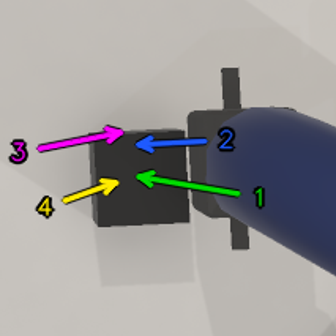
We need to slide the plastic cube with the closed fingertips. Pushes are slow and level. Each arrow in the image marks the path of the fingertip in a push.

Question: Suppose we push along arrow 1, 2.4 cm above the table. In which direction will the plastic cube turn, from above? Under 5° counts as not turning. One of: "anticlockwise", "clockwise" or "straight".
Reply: straight

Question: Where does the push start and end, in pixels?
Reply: From (237, 193) to (139, 176)
